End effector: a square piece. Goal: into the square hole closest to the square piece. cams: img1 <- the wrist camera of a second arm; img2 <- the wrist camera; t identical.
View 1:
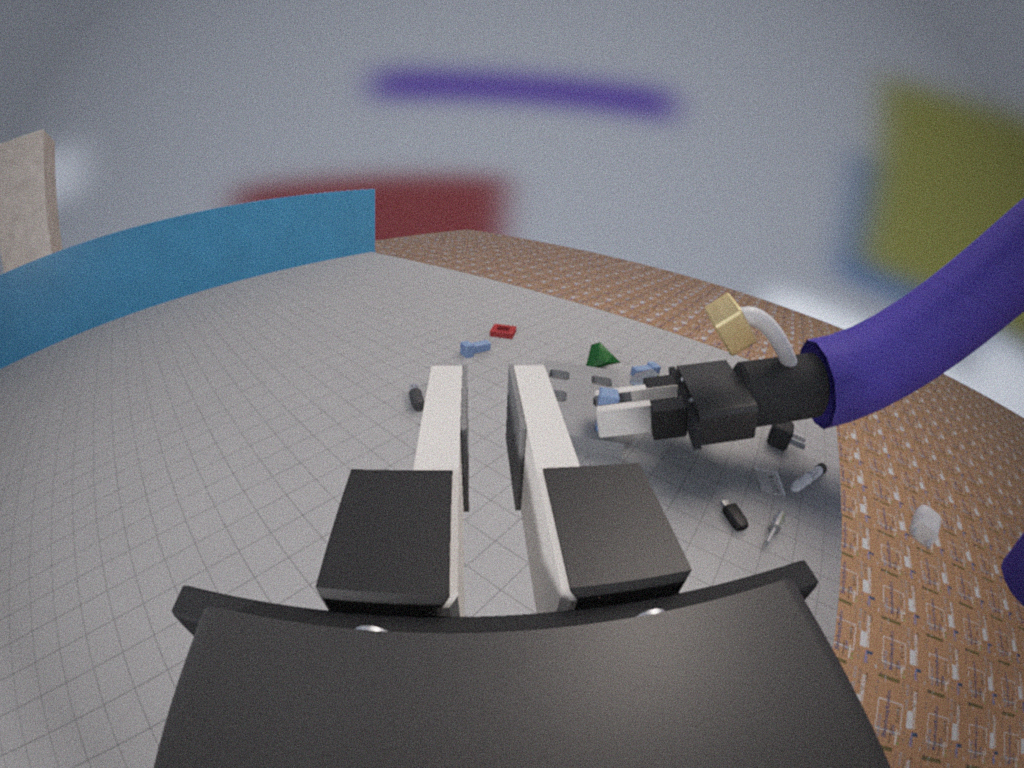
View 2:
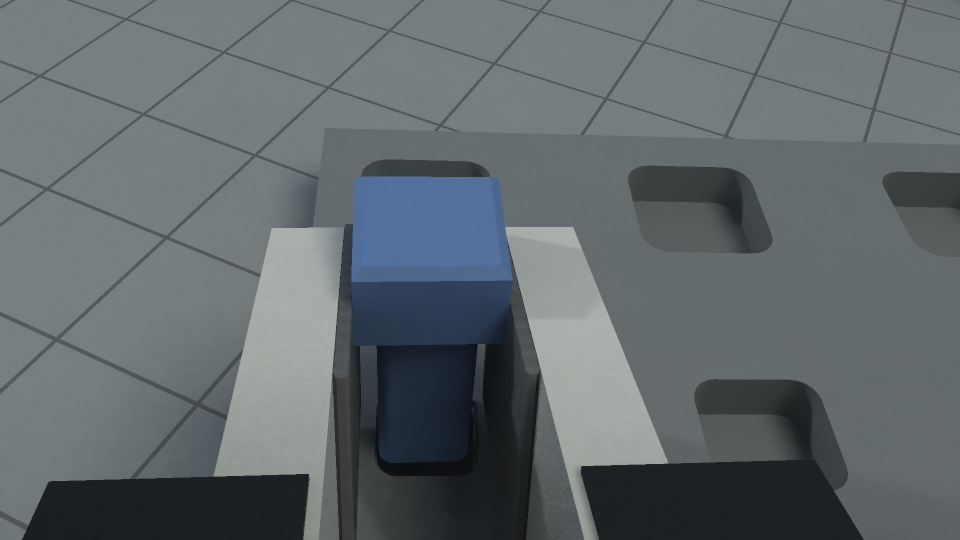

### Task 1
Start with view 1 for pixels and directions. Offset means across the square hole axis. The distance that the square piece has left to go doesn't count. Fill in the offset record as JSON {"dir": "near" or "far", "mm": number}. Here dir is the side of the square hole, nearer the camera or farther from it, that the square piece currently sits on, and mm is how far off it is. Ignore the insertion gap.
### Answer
{"dir": "near", "mm": 0.7}

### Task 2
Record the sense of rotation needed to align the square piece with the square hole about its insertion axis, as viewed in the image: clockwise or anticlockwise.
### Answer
clockwise
